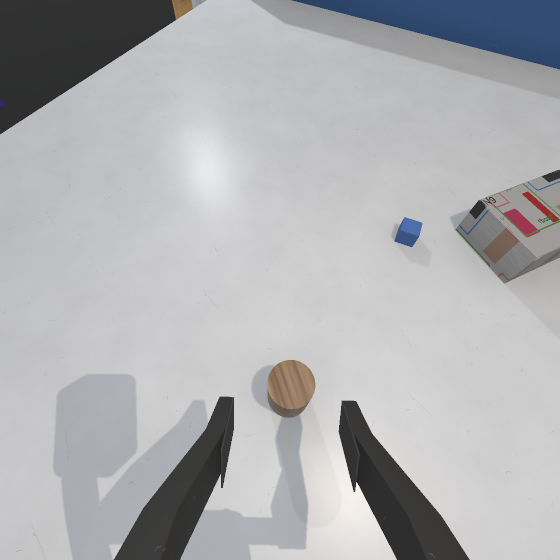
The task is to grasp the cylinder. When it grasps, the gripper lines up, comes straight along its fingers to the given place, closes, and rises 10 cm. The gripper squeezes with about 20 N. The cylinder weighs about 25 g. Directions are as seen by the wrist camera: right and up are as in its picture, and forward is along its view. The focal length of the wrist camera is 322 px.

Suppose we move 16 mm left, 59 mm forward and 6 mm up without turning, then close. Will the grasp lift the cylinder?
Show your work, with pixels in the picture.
Open fingertips: (223, 371) and (303, 373)
Their height above the table: 40 mm
Way in: a finger hits the cylinder at (310, 399).
Answer: No.

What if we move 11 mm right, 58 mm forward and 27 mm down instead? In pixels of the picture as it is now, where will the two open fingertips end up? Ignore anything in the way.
(260, 416) and (340, 419)

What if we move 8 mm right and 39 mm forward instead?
(254, 389) and (341, 392)
